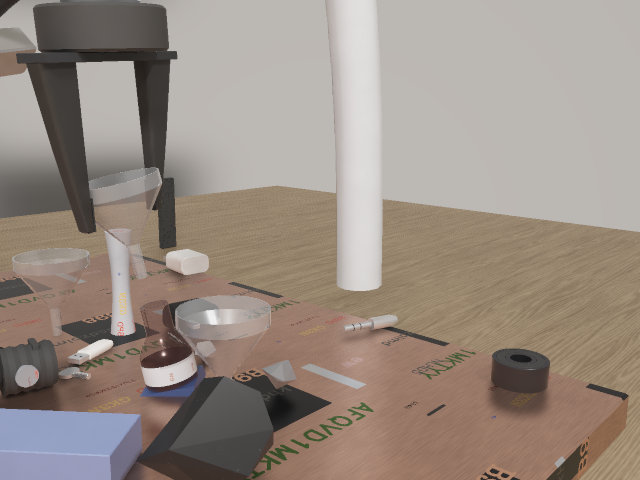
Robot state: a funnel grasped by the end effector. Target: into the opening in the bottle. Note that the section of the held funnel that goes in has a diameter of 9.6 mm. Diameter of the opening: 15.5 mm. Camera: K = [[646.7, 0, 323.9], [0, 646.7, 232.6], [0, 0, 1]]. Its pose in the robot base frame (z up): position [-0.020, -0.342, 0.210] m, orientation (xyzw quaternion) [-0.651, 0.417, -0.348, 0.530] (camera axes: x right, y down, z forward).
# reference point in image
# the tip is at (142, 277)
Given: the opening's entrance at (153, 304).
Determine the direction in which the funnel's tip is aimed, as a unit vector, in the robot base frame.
[0.16, -0.16, -0.98]

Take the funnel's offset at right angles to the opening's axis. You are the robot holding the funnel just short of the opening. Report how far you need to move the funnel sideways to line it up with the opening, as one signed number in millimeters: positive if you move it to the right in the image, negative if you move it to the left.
+3.2 mm

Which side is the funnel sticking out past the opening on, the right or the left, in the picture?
left

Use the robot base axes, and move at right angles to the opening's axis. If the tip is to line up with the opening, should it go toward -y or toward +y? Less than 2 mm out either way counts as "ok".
-y

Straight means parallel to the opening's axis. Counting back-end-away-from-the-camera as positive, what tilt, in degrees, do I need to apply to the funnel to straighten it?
4 degrees

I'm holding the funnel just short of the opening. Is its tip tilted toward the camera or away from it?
Away from the camera.

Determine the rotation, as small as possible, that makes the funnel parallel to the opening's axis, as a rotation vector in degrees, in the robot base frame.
[-1, 4, -1]

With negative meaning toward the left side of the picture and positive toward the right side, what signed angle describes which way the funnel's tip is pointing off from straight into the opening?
+2°

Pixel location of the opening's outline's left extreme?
(143, 307)

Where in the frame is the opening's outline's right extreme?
(164, 301)

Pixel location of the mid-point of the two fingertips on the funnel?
(123, 220)

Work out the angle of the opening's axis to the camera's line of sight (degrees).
76 degrees

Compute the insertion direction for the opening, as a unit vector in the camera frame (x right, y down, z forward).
[0.18, 0.96, 0.20]

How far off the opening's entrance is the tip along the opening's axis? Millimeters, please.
22.0 mm

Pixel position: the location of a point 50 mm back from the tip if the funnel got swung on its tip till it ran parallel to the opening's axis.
(125, 211)

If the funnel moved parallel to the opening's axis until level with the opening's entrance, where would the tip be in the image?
(149, 305)

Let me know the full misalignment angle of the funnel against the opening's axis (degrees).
4 degrees
